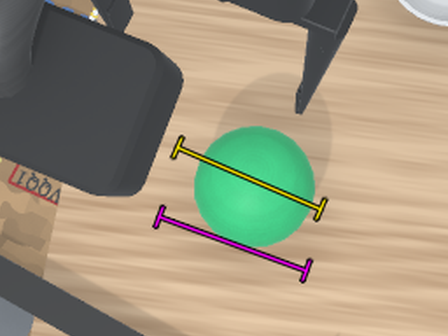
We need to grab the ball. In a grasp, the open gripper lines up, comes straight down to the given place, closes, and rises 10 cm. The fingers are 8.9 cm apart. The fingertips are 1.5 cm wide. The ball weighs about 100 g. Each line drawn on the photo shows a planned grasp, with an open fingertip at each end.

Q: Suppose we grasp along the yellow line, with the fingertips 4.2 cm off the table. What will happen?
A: It's held firmly, and lifts cleanly.
